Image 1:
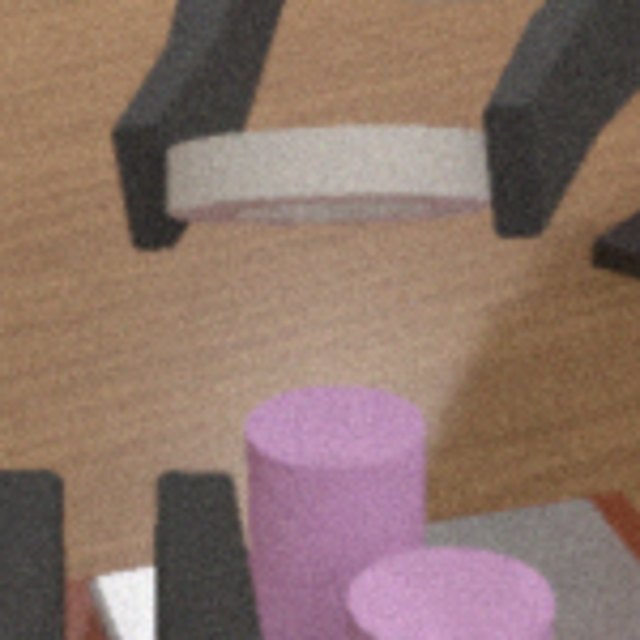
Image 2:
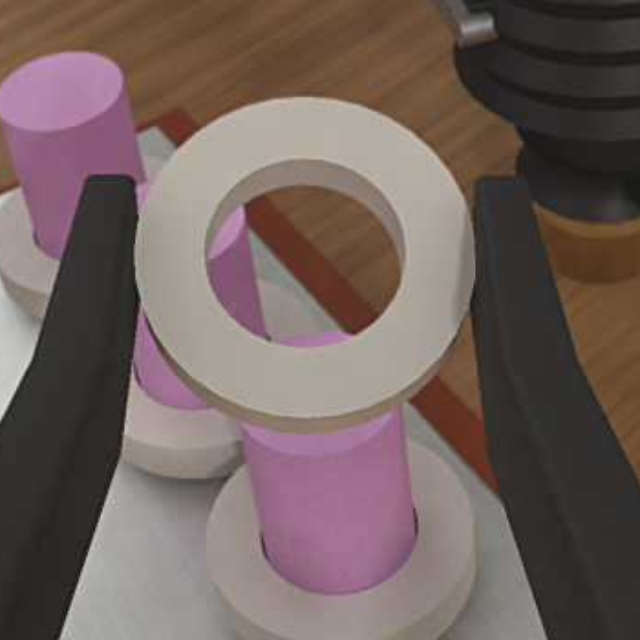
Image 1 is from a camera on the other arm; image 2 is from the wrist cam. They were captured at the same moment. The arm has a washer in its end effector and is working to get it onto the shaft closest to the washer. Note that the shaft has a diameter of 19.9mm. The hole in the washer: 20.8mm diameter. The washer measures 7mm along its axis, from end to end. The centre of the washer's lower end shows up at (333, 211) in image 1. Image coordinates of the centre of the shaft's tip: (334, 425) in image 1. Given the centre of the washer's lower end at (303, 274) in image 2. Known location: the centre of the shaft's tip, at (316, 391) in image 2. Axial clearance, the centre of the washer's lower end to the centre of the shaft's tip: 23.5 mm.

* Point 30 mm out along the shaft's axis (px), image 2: (286, 202)
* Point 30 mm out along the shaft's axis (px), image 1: (332, 170)
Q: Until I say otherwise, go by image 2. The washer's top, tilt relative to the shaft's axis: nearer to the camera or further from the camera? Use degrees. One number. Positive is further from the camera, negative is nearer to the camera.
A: -27
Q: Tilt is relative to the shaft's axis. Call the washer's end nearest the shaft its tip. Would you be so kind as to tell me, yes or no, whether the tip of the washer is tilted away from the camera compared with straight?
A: Yes
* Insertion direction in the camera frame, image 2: [0.13, 0.73, 0.67]
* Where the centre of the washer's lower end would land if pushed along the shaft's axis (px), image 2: (326, 419)
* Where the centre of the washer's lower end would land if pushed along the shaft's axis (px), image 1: (335, 406)
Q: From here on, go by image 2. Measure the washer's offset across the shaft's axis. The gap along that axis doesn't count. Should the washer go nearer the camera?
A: No
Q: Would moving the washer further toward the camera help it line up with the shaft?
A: No
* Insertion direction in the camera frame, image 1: [0.07, 0.85, 0.52]
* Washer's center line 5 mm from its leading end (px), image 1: (332, 164)
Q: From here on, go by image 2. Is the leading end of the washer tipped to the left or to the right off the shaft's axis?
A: Left
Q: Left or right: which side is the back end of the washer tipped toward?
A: Right
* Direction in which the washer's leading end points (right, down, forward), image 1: [0.02, 1.00, 0.07]
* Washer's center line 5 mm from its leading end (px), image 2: (304, 257)
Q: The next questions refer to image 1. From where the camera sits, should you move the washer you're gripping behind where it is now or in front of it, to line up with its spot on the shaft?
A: In front
